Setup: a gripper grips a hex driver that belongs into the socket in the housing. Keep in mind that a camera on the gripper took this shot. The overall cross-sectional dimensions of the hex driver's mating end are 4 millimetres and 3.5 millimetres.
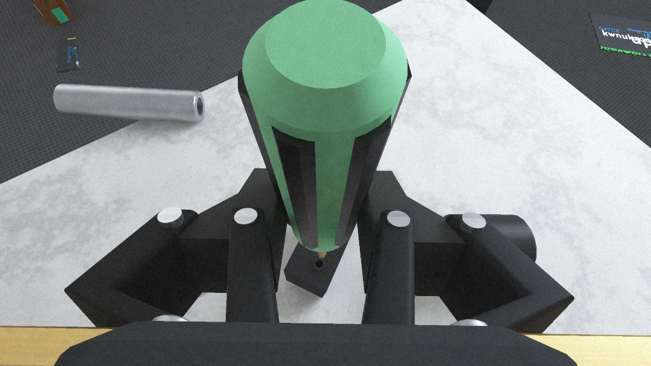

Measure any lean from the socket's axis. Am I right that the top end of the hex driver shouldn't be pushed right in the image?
No
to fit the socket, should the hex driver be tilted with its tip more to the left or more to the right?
left
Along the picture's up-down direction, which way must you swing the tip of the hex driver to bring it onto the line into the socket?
Downward
